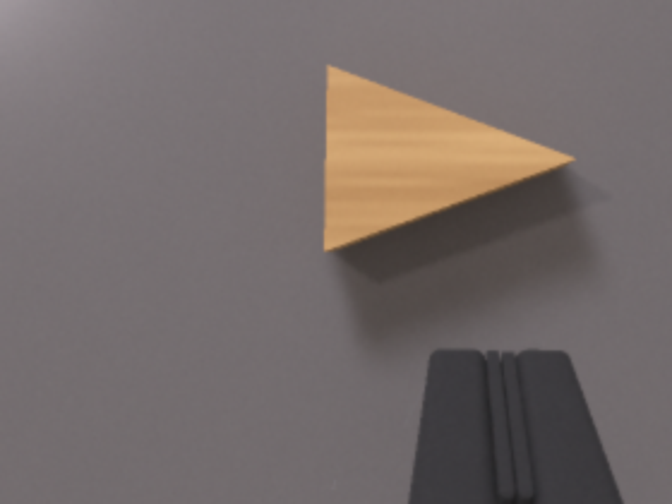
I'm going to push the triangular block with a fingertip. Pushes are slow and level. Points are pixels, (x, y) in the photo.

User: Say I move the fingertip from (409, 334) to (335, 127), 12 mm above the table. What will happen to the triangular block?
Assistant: It slides, and turns clockwise by about 60° (seen from above).
